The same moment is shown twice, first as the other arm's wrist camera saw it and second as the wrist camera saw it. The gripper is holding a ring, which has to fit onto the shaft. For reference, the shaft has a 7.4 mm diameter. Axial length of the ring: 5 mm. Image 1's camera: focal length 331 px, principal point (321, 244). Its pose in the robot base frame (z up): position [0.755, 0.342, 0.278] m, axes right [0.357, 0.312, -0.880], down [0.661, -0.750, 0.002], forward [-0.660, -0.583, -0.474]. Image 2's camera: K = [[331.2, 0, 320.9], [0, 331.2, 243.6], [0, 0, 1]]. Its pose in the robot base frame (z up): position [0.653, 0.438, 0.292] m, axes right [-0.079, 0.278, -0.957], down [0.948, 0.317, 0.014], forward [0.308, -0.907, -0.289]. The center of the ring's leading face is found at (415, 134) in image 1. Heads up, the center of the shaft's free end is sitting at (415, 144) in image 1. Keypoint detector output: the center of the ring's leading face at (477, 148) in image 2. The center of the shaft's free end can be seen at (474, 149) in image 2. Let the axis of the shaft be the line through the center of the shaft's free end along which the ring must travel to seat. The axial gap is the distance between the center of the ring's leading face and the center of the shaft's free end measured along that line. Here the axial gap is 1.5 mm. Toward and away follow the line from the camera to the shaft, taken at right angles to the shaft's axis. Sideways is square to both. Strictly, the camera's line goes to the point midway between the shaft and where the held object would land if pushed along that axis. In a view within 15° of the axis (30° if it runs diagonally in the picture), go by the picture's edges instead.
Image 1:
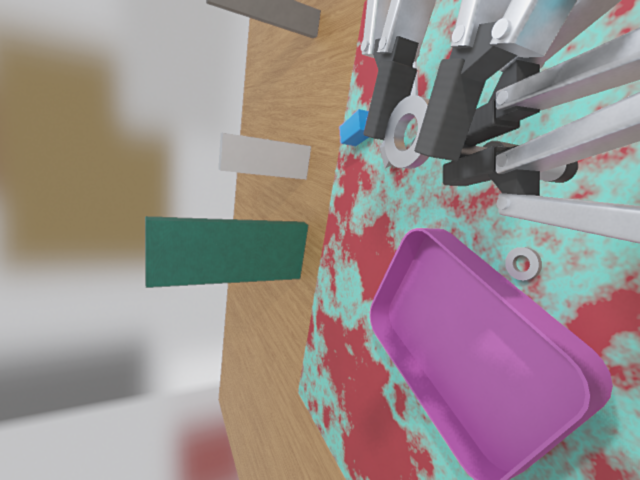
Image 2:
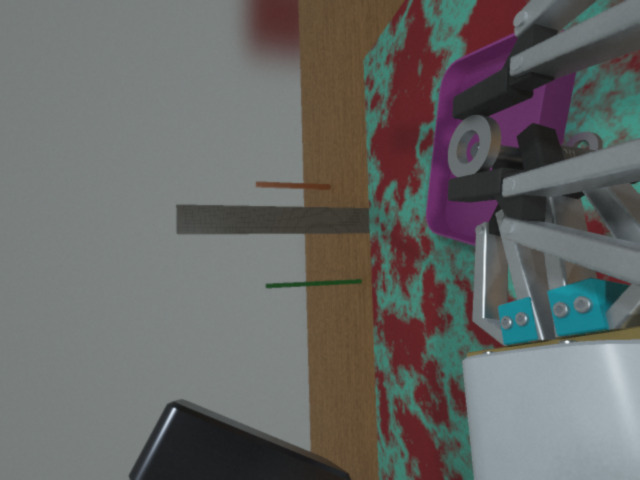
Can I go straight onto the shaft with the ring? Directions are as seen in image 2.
No. Move the ring 4 mm further from the camera. Then slide it straight on.
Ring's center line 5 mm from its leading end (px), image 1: (406, 132)
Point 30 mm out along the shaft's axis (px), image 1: (351, 134)
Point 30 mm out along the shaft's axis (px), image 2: (416, 142)
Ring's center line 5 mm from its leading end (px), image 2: (468, 147)
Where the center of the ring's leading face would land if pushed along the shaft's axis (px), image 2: (480, 149)
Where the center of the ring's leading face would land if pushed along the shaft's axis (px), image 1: (418, 135)
